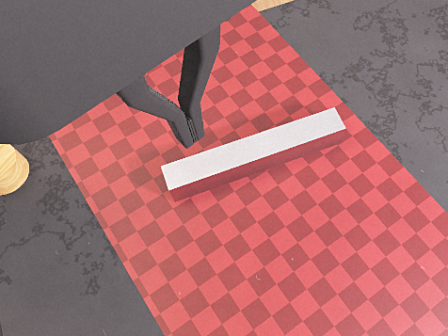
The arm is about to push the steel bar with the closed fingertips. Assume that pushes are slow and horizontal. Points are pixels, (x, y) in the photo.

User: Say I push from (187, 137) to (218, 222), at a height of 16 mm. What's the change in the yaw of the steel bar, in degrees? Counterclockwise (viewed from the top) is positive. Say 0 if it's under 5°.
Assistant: 37
